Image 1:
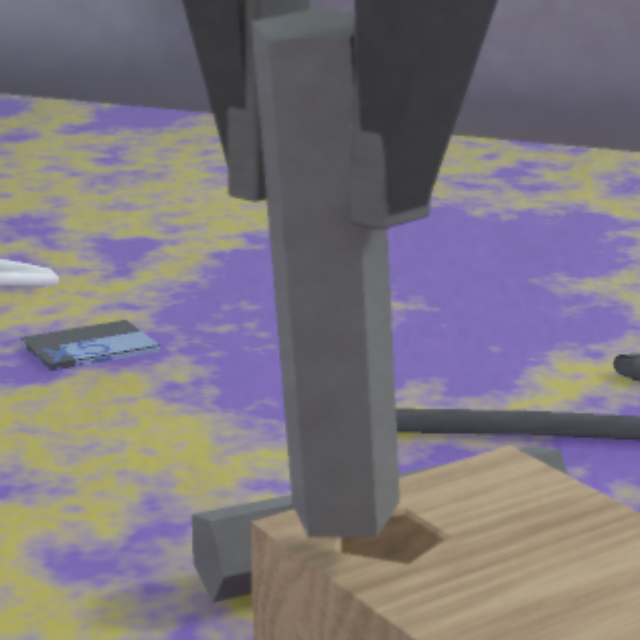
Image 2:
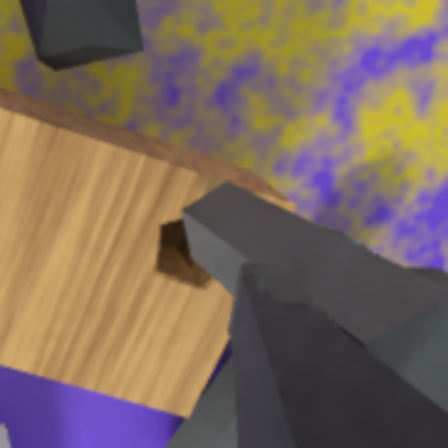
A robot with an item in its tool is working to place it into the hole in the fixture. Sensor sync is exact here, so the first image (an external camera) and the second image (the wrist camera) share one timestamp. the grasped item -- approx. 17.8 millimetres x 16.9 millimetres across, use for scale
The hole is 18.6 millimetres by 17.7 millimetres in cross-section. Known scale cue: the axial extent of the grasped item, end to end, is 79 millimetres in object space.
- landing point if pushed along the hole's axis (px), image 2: x=212, y=214
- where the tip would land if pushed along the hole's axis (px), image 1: x=344, y=548
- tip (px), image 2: x=221, y=224
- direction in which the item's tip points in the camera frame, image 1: [0.05, 0.88, 0.48]

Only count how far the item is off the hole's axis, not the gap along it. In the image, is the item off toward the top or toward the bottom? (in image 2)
Top

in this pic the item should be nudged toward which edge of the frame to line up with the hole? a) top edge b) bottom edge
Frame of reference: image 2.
b

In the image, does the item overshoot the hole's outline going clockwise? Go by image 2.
No.

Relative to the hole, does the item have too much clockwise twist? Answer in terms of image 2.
No.

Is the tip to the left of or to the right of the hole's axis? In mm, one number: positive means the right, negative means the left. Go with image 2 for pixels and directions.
+3
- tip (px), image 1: x=345, y=511
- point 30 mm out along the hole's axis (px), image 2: x=238, y=304

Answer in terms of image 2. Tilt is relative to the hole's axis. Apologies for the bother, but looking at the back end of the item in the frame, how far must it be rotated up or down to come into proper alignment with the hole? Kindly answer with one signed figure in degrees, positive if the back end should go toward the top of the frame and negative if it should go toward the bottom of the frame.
-6.5°

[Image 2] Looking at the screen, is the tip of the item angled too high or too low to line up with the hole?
Too low
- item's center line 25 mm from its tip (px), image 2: x=264, y=253
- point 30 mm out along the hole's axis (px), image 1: x=391, y=367
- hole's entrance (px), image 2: x=195, y=249
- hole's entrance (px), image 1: x=387, y=535
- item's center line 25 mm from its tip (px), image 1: x=336, y=374
